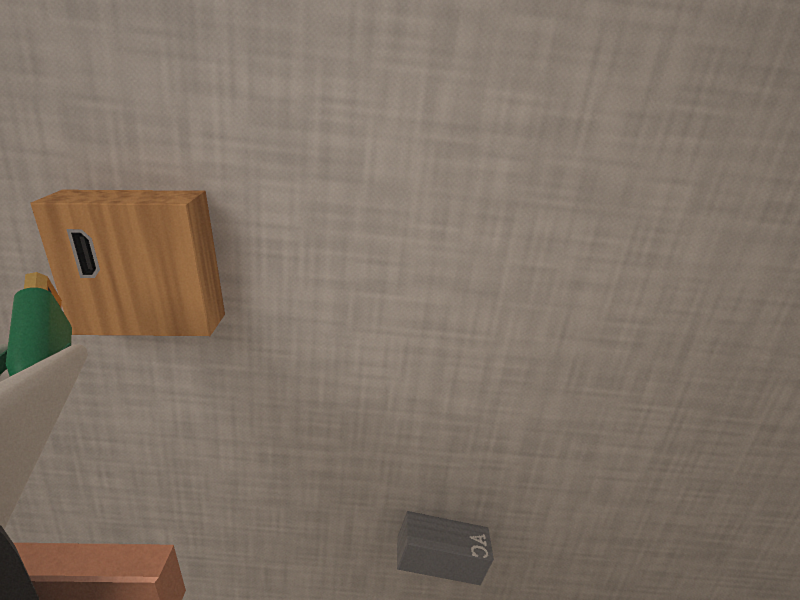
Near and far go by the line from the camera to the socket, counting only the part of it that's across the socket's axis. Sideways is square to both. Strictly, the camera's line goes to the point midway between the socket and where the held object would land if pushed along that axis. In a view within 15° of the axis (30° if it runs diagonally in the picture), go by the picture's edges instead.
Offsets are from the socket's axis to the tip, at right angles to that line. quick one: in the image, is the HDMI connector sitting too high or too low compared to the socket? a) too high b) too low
b

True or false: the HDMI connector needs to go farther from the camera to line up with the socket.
True

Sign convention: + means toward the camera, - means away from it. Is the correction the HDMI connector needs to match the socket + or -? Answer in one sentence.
The correction is -.

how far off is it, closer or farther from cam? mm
closer, 2.0 mm

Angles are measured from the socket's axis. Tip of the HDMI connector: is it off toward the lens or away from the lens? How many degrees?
Away from the lens, 9°

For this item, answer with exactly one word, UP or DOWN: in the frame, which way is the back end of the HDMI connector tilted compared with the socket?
DOWN
